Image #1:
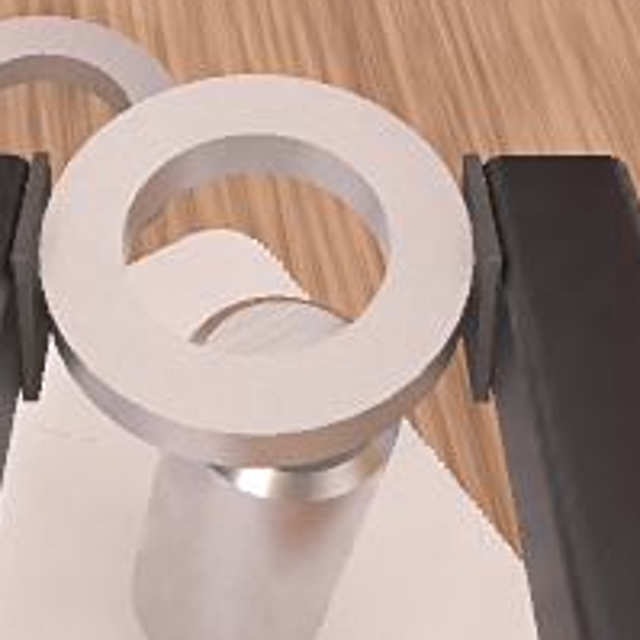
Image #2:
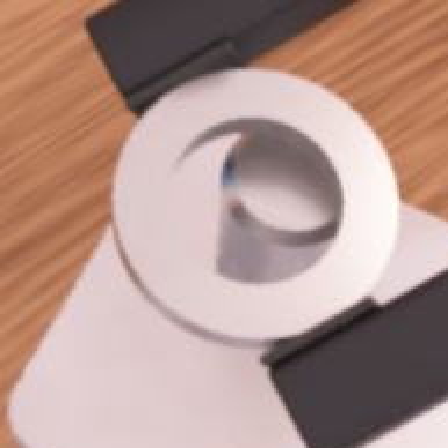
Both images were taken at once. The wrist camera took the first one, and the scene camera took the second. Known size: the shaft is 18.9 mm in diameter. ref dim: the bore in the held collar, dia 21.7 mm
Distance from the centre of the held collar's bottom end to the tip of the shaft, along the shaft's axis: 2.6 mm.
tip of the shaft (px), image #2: (294, 175)
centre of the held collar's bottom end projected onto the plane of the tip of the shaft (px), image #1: (251, 295)
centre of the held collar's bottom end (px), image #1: (256, 277)
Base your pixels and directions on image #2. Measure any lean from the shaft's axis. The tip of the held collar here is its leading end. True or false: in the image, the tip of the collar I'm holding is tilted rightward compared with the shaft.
False
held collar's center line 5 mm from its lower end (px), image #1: (256, 241)
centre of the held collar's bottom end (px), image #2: (251, 213)
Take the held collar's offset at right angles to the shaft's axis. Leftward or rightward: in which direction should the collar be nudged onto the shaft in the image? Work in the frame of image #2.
Rightward
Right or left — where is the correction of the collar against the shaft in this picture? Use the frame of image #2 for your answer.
Right
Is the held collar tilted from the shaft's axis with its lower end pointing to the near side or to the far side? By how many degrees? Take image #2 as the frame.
far side, 7°
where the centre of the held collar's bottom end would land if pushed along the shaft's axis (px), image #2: (250, 222)
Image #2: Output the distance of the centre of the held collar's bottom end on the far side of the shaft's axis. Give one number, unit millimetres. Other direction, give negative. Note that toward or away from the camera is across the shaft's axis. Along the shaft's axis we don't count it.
-7
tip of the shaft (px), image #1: (291, 384)
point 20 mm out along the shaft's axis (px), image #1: (336, 239)
